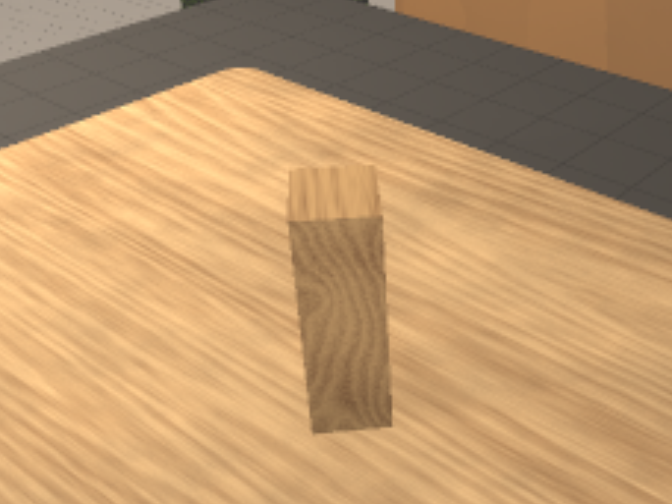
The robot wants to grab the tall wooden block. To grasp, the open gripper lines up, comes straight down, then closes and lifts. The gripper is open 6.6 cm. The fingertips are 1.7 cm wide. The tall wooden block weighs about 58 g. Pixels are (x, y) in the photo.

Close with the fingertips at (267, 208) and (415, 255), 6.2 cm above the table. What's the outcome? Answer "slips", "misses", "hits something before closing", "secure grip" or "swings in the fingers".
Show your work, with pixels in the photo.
Way in: clear.
The fingers overlap it by 2.8 cm from their tips.
They meet a corner or a slope.
That's too steep for friction to hold.
Answer: slips
